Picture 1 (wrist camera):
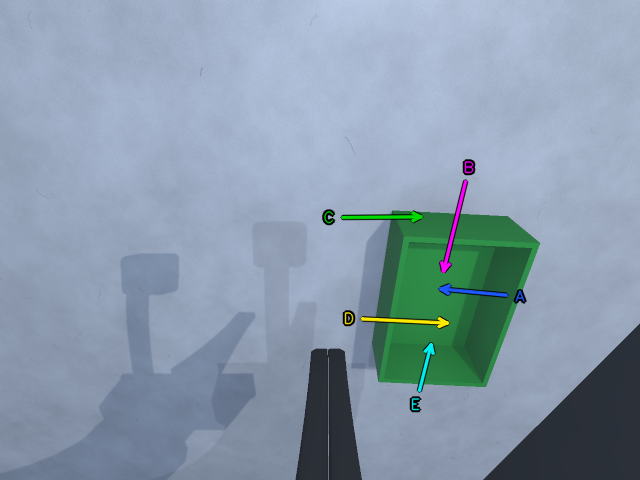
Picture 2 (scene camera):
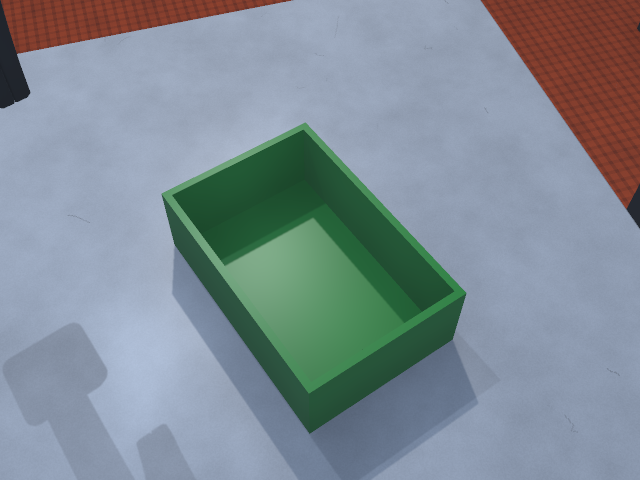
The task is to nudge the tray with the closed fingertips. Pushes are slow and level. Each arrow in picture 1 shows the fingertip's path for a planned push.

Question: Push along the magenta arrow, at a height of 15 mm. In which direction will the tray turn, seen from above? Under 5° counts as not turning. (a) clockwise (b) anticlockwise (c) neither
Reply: c
